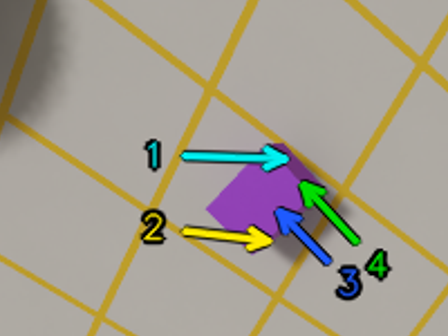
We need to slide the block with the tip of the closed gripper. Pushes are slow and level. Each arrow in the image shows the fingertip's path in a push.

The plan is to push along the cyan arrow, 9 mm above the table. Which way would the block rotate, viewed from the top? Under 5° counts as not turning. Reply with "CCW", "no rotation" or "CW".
CW
